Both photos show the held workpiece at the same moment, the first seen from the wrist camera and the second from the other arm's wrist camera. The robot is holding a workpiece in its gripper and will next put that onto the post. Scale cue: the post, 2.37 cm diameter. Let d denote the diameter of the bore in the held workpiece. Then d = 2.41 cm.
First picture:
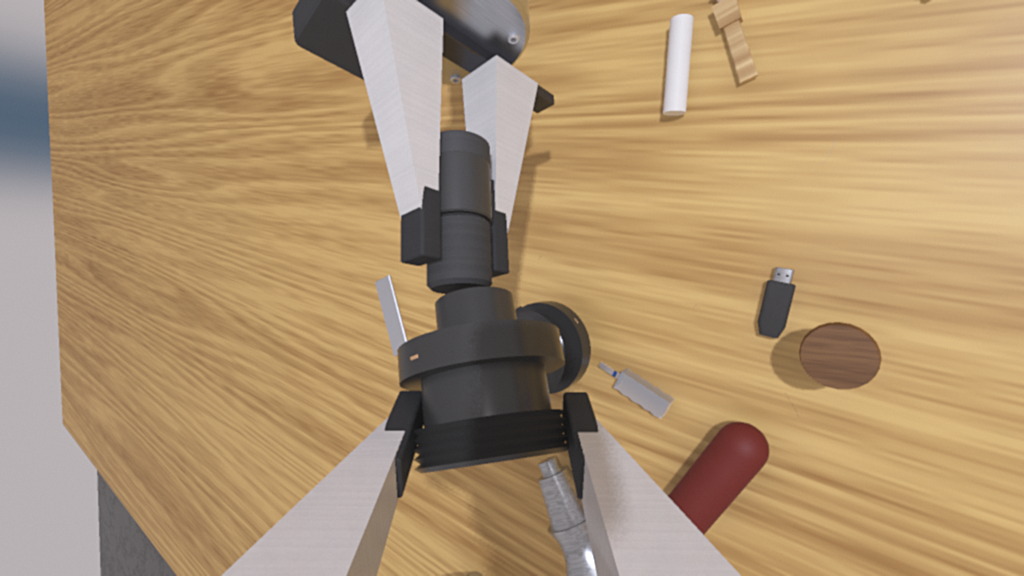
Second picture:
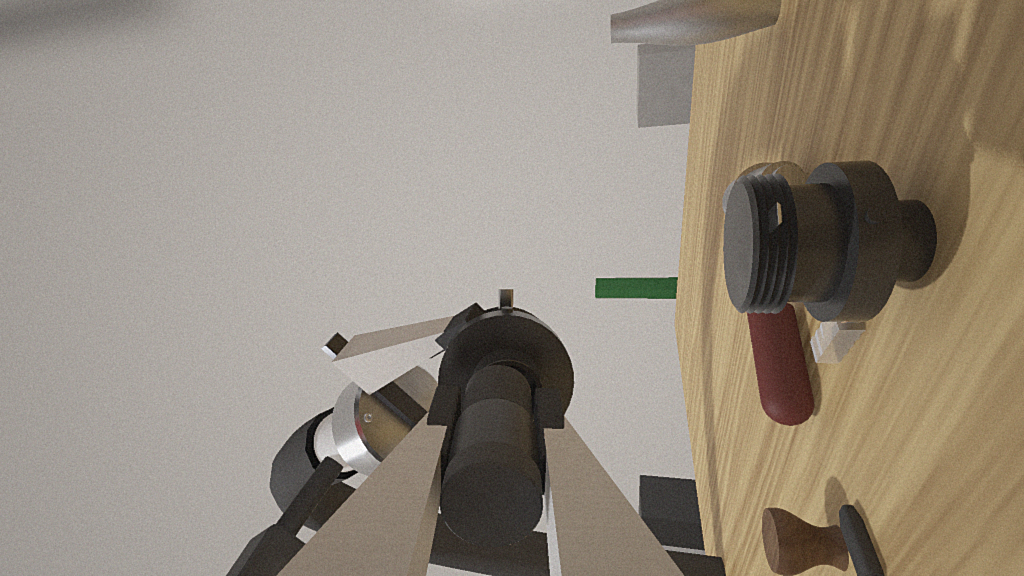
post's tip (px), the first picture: x=459, y=289
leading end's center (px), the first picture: x=474, y=300
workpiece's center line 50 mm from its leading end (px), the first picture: x=492, y=446
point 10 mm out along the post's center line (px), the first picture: x=460, y=316
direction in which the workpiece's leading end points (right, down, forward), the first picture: [-0.14, -0.93, 0.35]
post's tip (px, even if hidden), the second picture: x=498, y=392
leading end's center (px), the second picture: x=507, y=396
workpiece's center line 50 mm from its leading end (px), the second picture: x=504, y=358
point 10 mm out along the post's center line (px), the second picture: x=499, y=379
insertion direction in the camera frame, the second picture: [-0.02, 0.28, -0.96]
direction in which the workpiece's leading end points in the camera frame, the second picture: [0.02, 0.12, -0.99]
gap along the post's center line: 4.4 mm
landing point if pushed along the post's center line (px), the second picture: x=507, y=402
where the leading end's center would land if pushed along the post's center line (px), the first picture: x=473, y=288

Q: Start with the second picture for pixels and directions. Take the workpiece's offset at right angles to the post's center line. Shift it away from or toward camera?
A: Toward

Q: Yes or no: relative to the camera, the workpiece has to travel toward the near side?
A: Yes

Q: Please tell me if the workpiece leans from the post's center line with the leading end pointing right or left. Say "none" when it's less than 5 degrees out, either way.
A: none

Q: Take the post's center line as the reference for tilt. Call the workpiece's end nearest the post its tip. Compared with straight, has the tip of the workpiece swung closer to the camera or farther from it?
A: closer

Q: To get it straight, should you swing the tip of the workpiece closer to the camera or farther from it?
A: farther

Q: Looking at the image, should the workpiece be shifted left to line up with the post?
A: Yes

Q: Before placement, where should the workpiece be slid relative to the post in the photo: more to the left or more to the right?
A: It should be slid more to the left.

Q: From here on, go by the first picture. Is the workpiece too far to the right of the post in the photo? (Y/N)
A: Y

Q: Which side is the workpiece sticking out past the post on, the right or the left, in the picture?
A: right
